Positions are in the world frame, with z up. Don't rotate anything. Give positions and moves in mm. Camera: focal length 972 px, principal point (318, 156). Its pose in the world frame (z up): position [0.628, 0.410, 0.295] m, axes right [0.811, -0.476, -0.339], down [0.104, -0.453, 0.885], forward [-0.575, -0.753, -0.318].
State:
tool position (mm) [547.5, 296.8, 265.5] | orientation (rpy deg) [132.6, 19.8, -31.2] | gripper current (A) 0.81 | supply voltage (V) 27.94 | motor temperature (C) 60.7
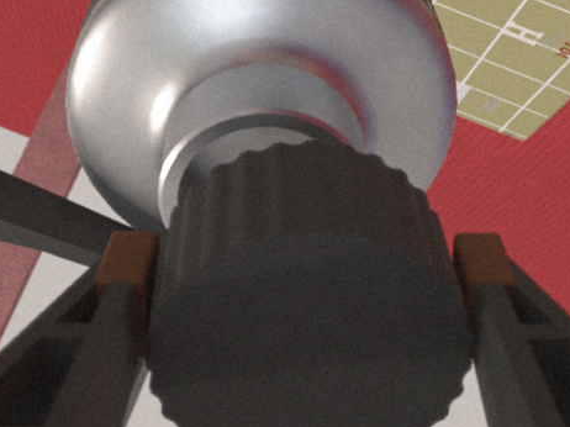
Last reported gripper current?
0.81 A
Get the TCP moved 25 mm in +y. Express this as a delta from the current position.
[0.0, 25.0, 0.0]
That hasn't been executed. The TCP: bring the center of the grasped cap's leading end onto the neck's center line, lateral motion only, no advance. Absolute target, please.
[542.5, 297.2, 269.3]
